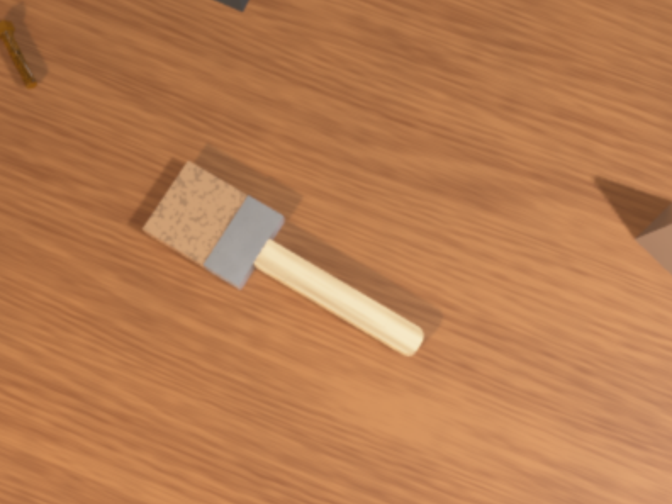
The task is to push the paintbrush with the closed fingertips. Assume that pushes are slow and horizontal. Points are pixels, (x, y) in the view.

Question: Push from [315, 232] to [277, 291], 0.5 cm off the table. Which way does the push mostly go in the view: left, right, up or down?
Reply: down

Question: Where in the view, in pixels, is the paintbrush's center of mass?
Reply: [262, 253]

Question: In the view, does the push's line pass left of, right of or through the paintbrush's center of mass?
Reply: Right of it

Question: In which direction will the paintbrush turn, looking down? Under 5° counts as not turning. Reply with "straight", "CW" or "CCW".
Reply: CW
